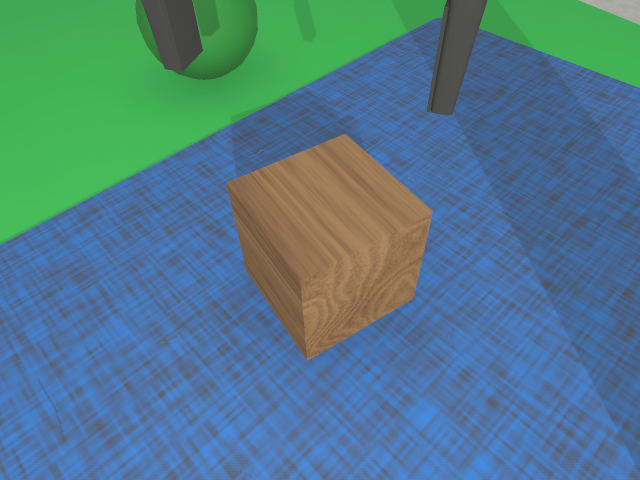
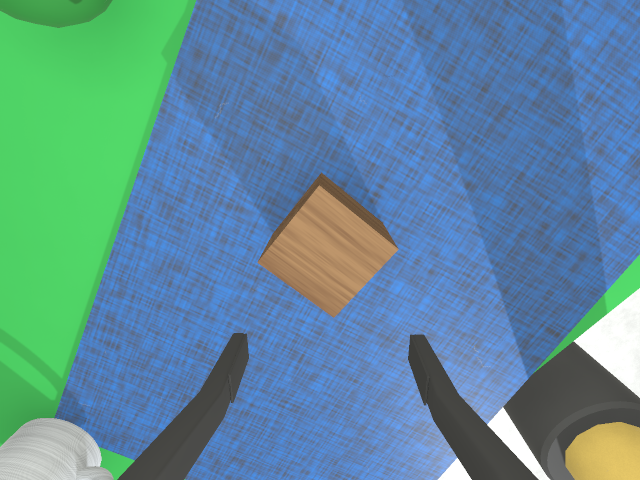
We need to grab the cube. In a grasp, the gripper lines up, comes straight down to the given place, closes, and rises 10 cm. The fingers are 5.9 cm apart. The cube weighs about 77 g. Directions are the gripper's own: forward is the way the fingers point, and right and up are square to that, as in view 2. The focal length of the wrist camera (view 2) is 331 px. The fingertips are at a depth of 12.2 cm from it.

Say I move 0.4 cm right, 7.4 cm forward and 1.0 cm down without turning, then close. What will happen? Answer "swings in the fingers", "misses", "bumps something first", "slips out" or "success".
slips out

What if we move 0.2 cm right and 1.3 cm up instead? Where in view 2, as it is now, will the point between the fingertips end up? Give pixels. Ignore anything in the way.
(334, 314)

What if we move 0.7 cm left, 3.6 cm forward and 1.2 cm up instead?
(312, 275)

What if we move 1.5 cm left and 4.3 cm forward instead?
(297, 291)

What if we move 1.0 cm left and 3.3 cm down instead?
(301, 415)

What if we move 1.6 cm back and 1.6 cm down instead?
(328, 417)

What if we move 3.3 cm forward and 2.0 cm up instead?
(328, 261)

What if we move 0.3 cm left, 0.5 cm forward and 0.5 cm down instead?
(321, 350)

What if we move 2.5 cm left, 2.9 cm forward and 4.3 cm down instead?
(277, 383)
